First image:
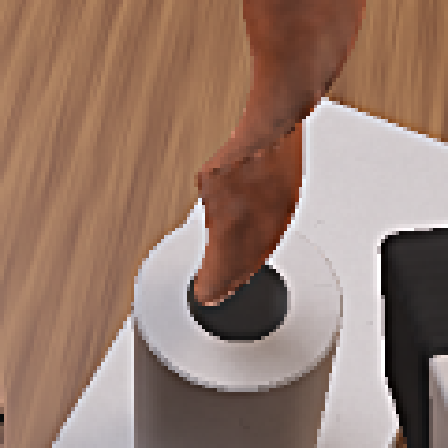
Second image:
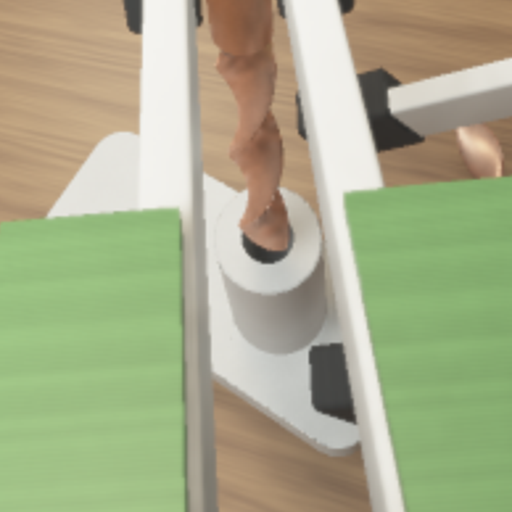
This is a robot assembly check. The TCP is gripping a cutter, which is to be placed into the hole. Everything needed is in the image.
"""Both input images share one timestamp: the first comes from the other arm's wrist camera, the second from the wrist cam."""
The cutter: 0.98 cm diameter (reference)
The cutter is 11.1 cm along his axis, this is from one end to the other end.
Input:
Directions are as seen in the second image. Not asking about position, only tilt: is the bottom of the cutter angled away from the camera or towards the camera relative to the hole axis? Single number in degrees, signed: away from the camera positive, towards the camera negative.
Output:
-7
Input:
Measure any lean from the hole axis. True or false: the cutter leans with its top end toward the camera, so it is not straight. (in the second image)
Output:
False
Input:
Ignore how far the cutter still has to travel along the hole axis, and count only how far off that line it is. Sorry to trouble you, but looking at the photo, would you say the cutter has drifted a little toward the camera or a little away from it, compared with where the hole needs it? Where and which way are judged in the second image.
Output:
toward
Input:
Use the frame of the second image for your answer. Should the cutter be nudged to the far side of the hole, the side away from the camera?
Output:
Yes
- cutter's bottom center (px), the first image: (222, 269)
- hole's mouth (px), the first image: (238, 297)
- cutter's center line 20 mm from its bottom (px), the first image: (259, 148)
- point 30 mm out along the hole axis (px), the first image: (256, 113)
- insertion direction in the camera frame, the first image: [0.03, 0.57, 0.82]
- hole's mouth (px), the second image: (267, 236)
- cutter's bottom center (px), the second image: (264, 235)
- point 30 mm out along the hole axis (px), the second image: (256, 169)
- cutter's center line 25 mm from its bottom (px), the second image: (256, 163)
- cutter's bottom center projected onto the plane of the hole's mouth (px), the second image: (266, 246)
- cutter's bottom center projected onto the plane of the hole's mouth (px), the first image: (219, 297)
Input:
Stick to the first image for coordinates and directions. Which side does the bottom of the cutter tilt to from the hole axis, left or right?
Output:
left
